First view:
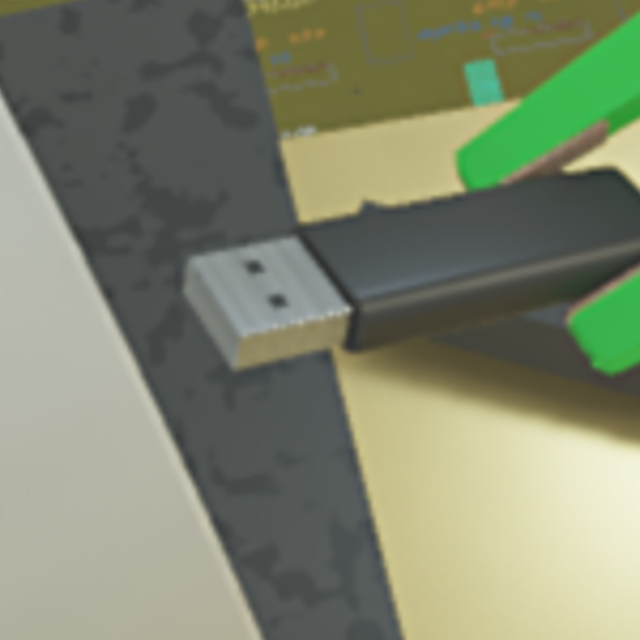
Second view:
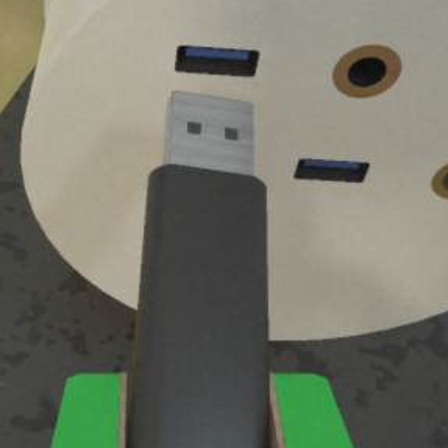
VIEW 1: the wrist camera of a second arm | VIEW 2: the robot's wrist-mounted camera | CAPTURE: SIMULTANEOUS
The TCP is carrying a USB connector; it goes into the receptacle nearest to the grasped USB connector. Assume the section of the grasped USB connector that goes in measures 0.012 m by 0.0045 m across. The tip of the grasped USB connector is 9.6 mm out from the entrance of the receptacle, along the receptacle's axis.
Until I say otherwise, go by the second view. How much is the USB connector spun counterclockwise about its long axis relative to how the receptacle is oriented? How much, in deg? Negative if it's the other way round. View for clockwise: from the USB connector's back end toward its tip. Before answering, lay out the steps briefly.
Across its tip, its midline runs from (169, 96) to (249, 109)
Matched to the receptacle, that would run from (168, 99) to (250, 107)
So it's rolled about 7° clockwise
Answer: -7
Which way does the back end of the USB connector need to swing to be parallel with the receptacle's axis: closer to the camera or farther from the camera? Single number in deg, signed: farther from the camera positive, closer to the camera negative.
-19
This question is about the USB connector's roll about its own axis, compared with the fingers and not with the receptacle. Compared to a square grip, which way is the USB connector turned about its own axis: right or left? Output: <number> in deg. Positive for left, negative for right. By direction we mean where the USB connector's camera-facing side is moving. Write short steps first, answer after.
Across its tip, its midline runs from (169, 96) to (249, 109)
Square in the fingers, that would run from (168, 100) to (251, 105)
So it's rolled about 11° right
Answer: -11
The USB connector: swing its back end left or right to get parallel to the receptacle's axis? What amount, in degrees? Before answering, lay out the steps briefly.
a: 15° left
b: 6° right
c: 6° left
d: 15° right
Tip at (209, 103)
30 mm back along its center line: (202, 314)
If it were straight, that would be at (224, 278)
The difference has a component of 26.9 px left
At about 8.59 px/mm, that's 26.9 / 8.59 = 3.1 mm
Its back end leans asin(3.1 / 30) = 6° that way, so its tip points right
Answer: b
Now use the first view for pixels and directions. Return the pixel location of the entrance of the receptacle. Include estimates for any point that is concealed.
(110, 343)
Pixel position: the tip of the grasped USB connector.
(209, 313)
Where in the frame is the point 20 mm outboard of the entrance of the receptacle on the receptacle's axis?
(297, 252)
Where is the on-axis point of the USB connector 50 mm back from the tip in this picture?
(624, 222)
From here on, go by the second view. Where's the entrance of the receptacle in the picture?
(216, 61)
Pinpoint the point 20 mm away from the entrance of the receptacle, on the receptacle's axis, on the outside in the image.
(226, 152)
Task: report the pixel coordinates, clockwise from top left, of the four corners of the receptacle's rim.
(177, 44), (260, 50), (254, 77), (173, 72)
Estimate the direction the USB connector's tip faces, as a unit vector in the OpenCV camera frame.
[0.07, -0.86, 0.50]
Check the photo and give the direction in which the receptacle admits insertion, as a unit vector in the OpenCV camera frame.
[0.01, -0.65, 0.76]
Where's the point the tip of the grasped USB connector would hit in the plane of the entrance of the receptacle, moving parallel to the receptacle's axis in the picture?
(206, 63)
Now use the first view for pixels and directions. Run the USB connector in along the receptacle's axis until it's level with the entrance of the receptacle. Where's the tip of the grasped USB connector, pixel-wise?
(117, 358)
